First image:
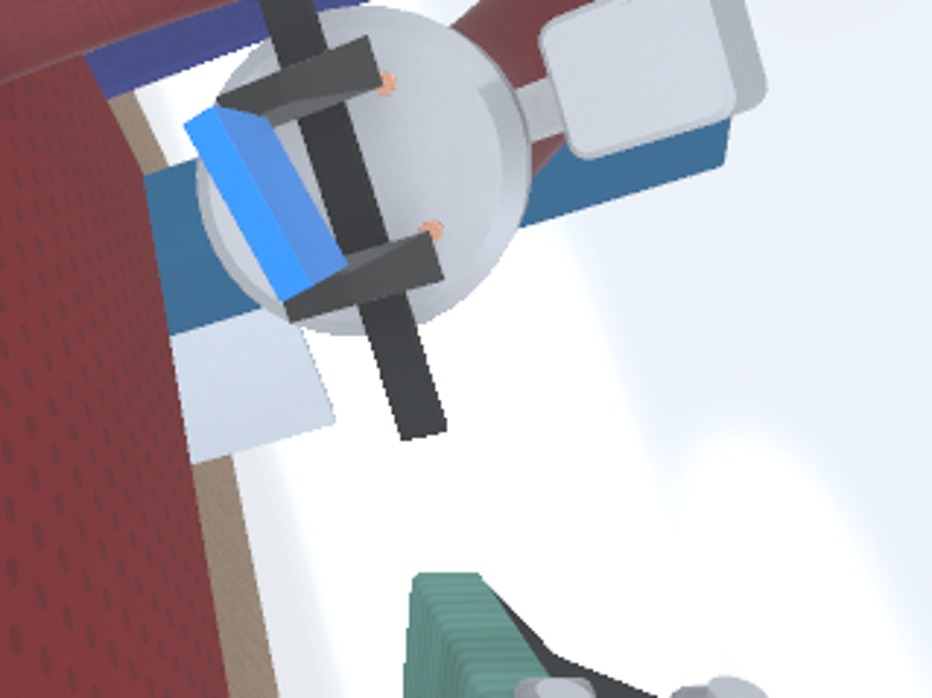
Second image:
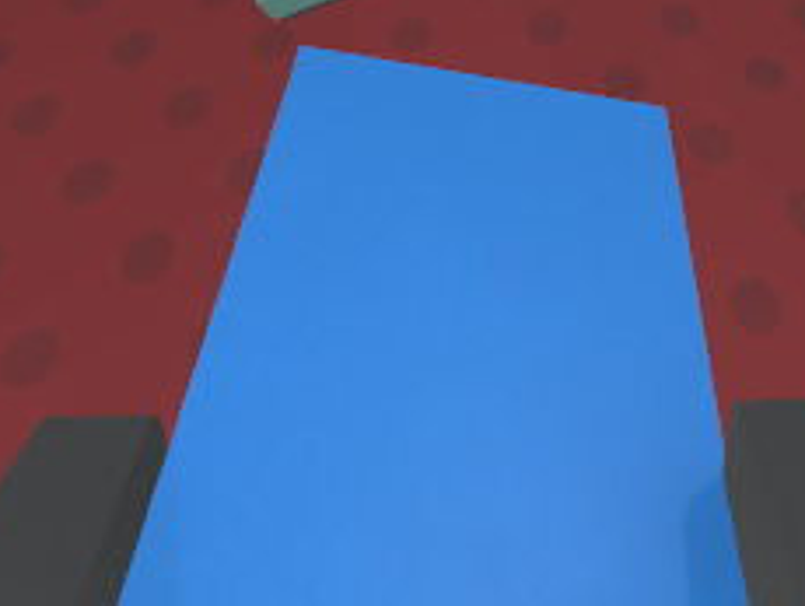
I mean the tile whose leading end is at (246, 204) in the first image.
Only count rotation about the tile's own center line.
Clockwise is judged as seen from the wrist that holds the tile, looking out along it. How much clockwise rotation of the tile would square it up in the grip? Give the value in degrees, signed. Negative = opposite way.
-11
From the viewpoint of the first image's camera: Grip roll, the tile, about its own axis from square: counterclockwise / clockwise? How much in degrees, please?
11° counterclockwise
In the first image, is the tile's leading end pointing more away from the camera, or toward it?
Toward
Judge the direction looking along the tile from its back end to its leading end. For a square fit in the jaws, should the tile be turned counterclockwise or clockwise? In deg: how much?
11° counterclockwise
